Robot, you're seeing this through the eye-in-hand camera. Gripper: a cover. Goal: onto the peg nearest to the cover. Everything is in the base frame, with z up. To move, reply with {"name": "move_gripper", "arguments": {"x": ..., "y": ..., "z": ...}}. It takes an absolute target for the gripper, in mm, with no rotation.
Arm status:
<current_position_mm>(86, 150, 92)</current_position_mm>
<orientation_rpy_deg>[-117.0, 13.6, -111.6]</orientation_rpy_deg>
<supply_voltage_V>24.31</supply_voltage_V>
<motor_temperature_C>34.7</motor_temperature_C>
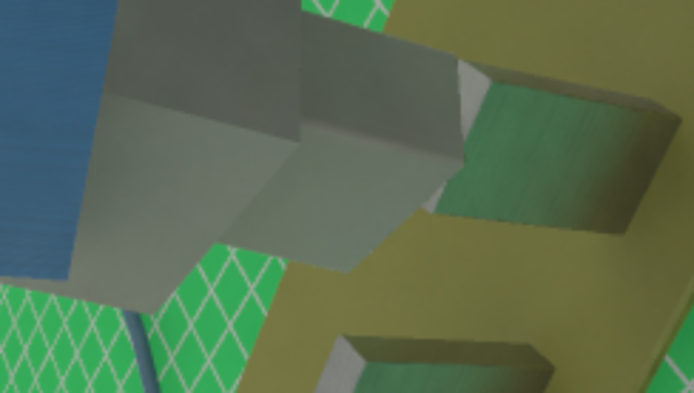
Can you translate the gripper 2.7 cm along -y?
{"name": "move_gripper", "arguments": {"x": 86, "y": 123, "z": 92}}
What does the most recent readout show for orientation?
[-117.0, 13.6, -111.6]
